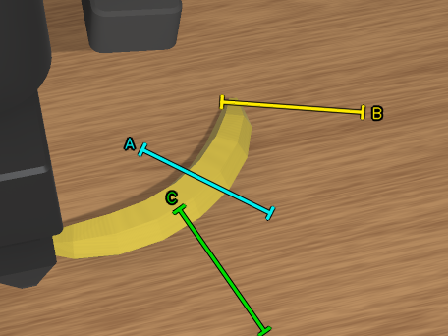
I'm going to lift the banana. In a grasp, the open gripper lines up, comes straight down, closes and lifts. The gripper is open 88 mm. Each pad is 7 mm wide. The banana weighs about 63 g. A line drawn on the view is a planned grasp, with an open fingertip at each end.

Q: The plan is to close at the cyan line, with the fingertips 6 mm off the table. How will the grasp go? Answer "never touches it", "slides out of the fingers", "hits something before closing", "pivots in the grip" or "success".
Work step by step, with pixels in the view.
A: Open fingertips: [142, 149] and [270, 213]
Way in: clear.
The fingers overlap it by 18 mm from their tips.
Width at the pads: 27 mm
Once gripped, the pads press on it head-on.
Weight: about 63 g
Center of mass: [173, 192], 24 mm horizontally from the middle of where it's gripped
The pads can hold that.
Answer: success
